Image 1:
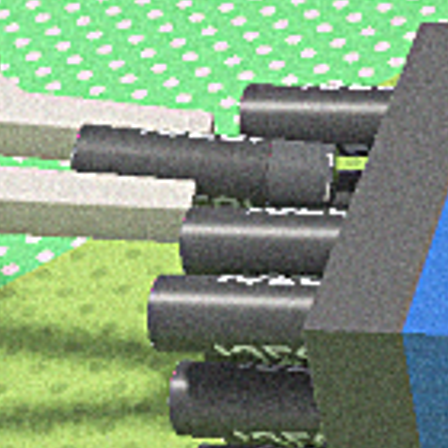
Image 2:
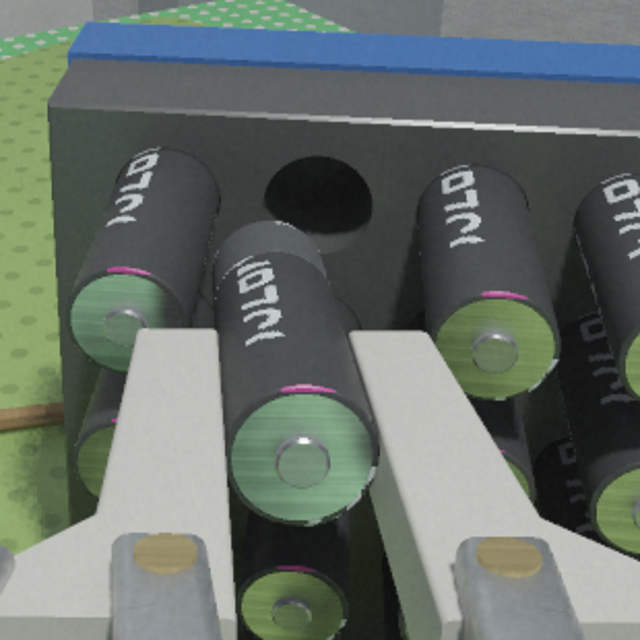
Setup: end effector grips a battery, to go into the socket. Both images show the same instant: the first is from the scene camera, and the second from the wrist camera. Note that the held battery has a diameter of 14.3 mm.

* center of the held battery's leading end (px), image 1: (334, 180)
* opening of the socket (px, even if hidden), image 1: (387, 183)
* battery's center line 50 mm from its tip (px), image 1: (79, 159)
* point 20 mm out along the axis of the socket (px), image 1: (286, 181)
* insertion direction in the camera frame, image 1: [0.98, 0.03, -0.21]
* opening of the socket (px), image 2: (317, 206)
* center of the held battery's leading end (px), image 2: (267, 273)
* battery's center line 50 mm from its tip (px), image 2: (301, 458)
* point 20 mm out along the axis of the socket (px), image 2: (311, 278)
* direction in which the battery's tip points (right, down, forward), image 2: [0.00, -0.32, 0.95]
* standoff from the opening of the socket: 12.4 mm
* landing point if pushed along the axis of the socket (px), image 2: (273, 229)
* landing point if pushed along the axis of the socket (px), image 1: (396, 182)

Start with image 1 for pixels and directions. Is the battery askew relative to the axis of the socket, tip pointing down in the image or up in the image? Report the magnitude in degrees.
down, 3 deg

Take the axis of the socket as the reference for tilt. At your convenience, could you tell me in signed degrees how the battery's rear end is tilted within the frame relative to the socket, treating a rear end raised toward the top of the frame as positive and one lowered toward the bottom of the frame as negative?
+3°

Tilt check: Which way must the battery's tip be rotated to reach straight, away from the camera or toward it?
The tip must be rotated 12° toward the camera.

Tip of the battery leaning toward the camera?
No

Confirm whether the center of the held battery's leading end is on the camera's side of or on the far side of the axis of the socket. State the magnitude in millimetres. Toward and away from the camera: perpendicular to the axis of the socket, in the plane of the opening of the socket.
far side, 7.0 mm

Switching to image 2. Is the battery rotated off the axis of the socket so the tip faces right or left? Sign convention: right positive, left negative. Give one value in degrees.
-7

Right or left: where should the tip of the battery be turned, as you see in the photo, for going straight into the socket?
right

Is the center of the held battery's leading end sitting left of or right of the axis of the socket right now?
left

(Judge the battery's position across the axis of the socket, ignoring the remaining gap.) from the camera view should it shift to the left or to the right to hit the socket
to the right
